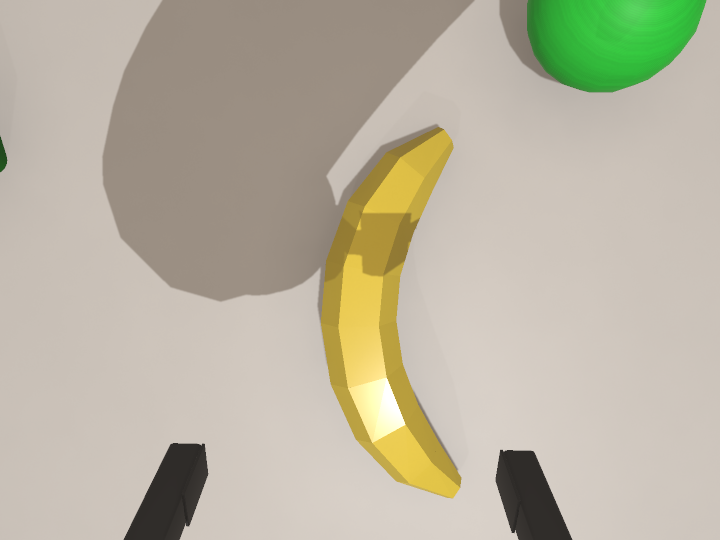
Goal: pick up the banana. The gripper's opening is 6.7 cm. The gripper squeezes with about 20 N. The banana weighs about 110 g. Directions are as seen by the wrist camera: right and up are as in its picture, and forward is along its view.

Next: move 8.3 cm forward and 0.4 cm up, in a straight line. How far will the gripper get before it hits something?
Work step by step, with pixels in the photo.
Path of the gripper's tip: (352, 461) to (354, 371)
Height above the table: 13.7 cm to 5.4 cm
Nothing is in the way.
Answer: All the way

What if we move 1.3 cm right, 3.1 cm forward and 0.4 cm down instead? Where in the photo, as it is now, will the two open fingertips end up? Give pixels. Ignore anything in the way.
(282, 432) and (511, 437)

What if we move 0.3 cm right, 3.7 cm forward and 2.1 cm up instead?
(253, 343) and (475, 348)

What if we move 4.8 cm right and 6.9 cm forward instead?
(395, 389) and (579, 393)

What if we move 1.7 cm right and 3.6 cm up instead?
(282, 302) and (572, 309)
